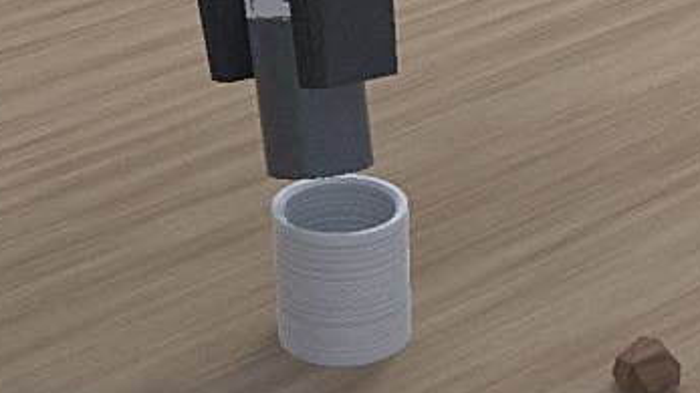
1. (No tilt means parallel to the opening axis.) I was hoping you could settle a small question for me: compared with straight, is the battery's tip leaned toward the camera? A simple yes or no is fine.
Yes
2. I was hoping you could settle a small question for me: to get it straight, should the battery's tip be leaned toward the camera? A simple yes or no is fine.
No
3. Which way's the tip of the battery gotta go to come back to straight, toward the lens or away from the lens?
Away
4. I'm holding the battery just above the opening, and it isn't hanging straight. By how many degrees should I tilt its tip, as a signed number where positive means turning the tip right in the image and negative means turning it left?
-4.3°
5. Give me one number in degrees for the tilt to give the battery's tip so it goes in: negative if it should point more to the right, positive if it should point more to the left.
+4.3°
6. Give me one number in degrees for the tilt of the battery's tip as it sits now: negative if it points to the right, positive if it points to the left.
-4.3°
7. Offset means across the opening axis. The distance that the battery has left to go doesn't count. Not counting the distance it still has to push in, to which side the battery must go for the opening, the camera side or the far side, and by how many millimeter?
To the far side, 3 mm.
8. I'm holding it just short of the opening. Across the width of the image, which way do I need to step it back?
To the right.
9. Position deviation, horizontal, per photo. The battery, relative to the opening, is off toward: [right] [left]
Left
